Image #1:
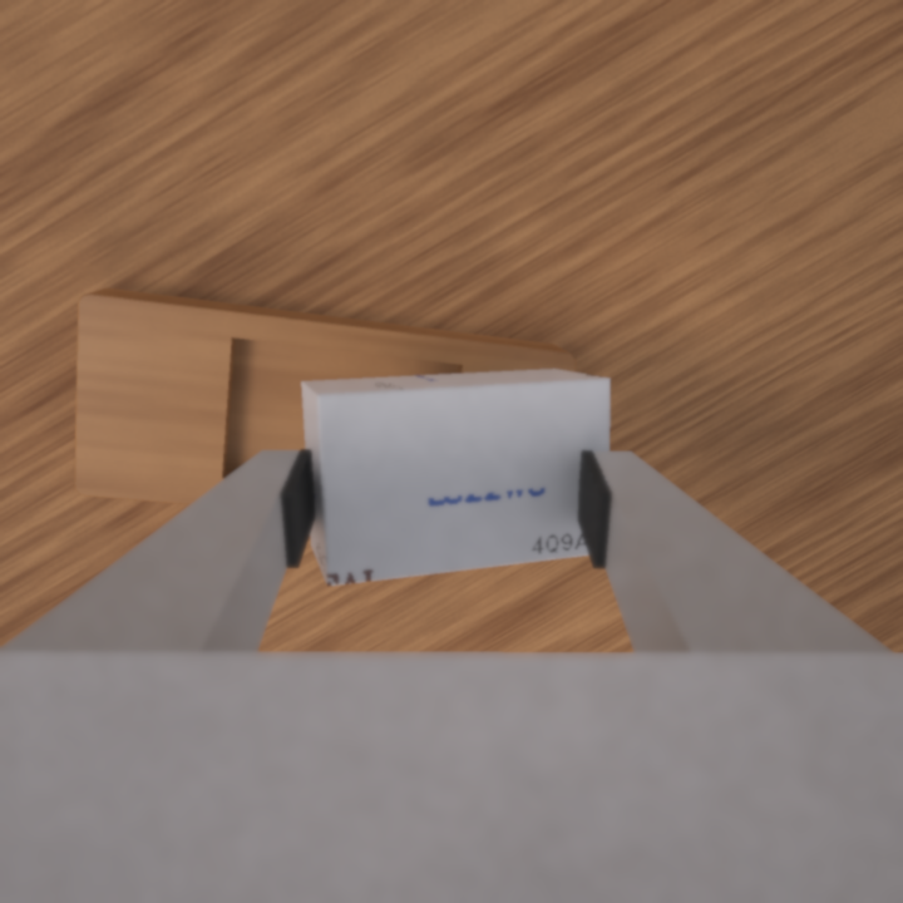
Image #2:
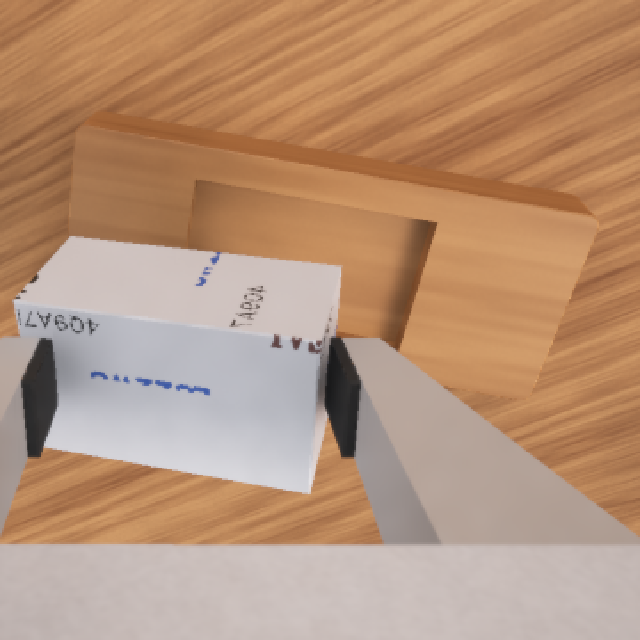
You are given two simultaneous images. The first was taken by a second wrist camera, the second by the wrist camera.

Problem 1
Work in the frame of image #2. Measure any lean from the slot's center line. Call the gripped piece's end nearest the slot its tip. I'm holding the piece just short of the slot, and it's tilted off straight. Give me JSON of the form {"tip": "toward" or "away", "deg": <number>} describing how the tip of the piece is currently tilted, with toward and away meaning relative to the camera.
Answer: {"tip": "toward", "deg": 7}

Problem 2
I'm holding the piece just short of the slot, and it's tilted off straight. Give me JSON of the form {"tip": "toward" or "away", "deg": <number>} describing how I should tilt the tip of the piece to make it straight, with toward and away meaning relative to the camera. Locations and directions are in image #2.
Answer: {"tip": "away", "deg": 7}

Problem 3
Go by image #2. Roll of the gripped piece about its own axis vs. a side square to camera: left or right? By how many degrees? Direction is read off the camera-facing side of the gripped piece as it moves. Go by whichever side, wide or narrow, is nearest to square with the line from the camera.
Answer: 23° left

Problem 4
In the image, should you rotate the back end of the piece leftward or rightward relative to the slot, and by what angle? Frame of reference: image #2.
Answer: Rightward, 7°

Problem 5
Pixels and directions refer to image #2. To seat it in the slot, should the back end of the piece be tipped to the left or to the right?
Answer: right

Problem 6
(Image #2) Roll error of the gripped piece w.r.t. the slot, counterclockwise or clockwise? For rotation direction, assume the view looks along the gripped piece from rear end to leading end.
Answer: counterclockwise

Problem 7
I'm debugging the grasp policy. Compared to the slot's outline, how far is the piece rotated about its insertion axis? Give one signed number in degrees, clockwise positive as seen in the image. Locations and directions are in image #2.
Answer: -8°
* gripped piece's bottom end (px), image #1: (435, 454)
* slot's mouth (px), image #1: (342, 421)
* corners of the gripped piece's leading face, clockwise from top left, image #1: (301, 381), (554, 368), (554, 519), (311, 544)
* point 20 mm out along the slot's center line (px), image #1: (343, 444)
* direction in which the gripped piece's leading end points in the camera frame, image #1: [-0.28, -0.17, 0.95]
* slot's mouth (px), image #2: (300, 270)
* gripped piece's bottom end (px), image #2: (202, 323)
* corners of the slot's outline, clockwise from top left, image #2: (195, 178), (437, 222), (397, 355), (175, 313)
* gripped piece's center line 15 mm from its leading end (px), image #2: (180, 367)
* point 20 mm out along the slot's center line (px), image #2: (298, 309)
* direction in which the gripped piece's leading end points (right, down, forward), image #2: [0.27, -0.54, 0.80]
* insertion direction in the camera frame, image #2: [0.13, -0.46, 0.88]
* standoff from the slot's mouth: 29 mm
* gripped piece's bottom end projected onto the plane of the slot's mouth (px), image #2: (218, 265)
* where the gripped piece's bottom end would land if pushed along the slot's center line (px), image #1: (420, 419)
